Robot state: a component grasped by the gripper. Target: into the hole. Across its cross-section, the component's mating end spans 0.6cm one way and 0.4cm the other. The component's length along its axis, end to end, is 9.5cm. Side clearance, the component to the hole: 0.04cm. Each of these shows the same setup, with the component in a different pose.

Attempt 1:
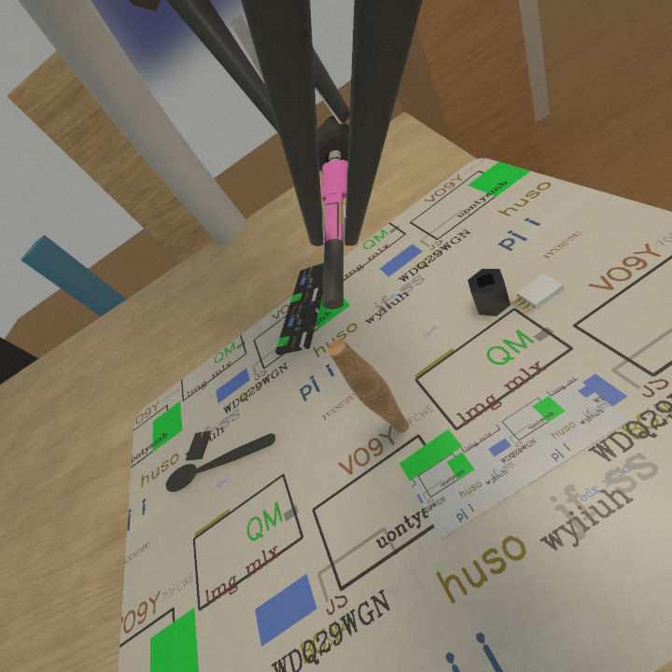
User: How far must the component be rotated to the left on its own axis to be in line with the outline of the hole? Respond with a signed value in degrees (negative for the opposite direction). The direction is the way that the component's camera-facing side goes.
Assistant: 33

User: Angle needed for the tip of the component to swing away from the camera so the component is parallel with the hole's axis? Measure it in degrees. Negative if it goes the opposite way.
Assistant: 2

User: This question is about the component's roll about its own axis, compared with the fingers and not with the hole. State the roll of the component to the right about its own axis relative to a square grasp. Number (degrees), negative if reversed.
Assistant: -12
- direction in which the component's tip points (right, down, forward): [0.01, -0.88, 0.48]

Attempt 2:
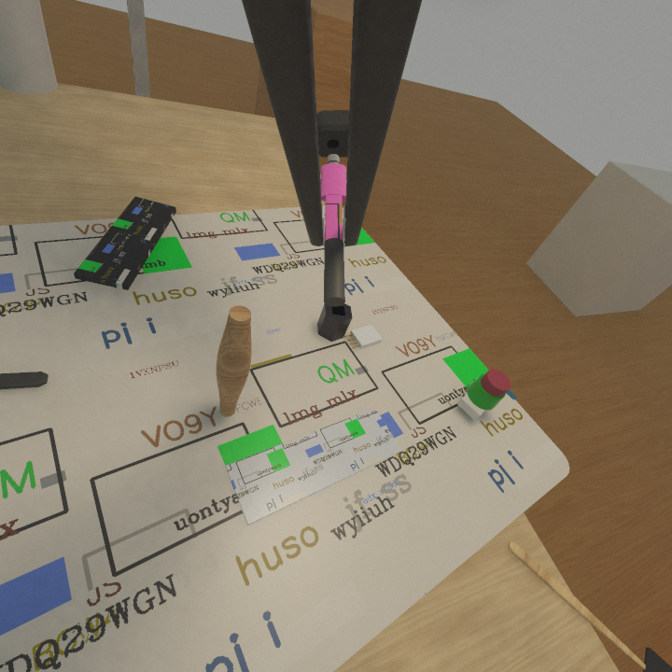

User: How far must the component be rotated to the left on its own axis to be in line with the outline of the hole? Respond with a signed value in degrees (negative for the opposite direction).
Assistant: 0

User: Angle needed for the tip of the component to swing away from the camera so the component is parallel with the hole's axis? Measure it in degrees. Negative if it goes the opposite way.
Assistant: 0

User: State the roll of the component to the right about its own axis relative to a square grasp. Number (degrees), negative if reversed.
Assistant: 0
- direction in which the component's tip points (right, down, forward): [-0.01, -0.86, 0.51]

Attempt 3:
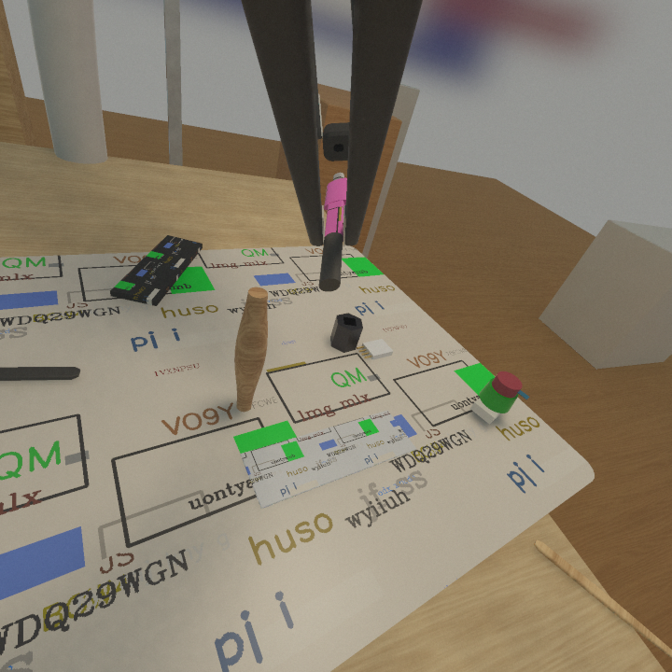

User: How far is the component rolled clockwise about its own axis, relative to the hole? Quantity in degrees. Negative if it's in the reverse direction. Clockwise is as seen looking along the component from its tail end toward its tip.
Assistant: -16

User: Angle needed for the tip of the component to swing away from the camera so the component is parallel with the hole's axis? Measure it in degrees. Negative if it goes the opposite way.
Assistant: -1

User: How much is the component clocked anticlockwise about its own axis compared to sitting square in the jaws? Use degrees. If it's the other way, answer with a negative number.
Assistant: 18
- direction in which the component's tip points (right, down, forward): [0.04, -0.74, 0.67]

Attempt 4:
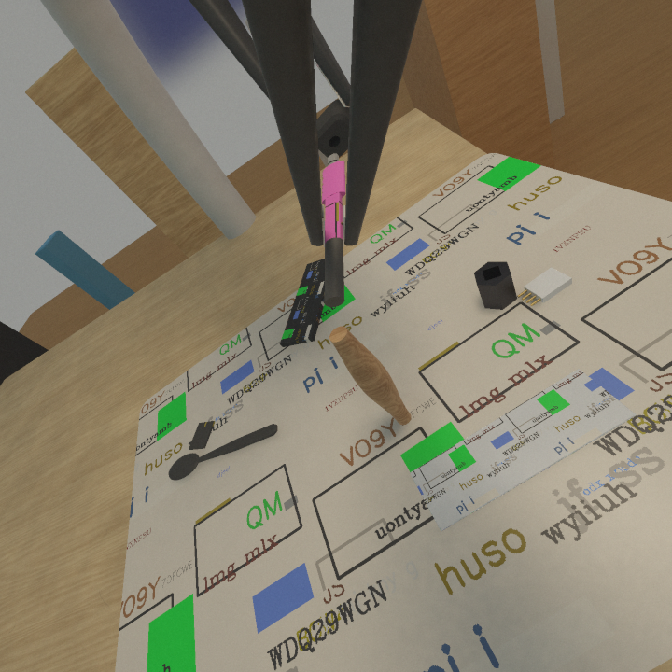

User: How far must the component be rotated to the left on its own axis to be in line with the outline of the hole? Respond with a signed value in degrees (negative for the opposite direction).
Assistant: 16

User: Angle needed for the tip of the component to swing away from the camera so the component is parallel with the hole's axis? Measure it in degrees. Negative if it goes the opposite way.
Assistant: 0

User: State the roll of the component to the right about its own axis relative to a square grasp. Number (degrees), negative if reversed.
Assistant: -29
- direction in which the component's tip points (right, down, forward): [-0.01, -0.86, 0.51]
